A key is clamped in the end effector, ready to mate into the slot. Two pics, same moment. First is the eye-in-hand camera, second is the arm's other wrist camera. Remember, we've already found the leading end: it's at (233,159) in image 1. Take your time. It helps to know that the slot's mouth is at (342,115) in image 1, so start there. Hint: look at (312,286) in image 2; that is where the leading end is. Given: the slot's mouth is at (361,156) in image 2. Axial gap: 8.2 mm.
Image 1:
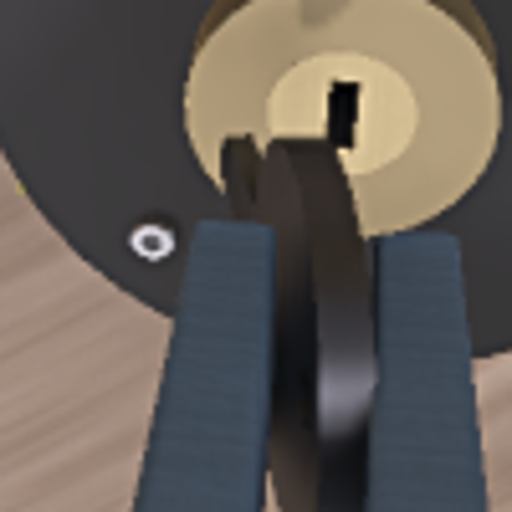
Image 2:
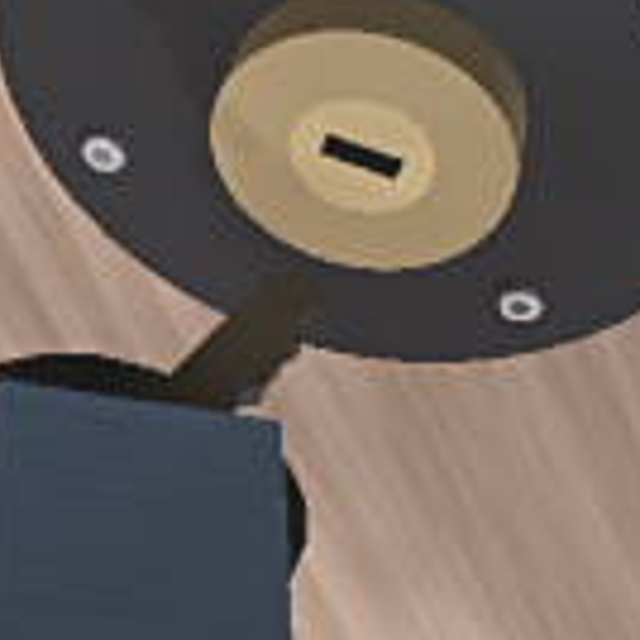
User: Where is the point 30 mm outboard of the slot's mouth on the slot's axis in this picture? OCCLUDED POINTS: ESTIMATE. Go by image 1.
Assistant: (332,338)
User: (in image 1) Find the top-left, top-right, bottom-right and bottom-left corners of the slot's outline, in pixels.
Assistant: (330,79), (361,82), (354,149), (323,147)
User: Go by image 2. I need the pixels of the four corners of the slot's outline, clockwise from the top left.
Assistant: (327,132), (405,160), (395,180), (318,152)
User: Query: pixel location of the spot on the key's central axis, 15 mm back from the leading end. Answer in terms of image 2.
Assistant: (235,369)
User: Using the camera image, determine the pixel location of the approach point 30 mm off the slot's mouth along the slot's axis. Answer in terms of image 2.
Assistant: (277,415)
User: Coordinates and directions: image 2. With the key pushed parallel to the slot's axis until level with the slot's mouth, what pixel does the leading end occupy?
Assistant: (333,223)
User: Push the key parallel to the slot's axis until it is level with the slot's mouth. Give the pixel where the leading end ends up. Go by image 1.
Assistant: (240,106)
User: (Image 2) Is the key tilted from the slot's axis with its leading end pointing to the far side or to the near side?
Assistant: Far side
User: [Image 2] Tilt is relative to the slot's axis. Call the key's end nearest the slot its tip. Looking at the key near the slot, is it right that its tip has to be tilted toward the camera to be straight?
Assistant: Yes
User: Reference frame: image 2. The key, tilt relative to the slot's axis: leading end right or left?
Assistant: Right
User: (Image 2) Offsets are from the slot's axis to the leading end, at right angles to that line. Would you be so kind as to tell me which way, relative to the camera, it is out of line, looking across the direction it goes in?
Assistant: Away from the camera
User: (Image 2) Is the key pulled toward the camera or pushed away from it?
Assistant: pushed
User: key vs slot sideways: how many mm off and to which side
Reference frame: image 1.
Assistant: 9 mm, left
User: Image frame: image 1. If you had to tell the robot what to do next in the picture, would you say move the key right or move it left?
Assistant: I'd say move it right.
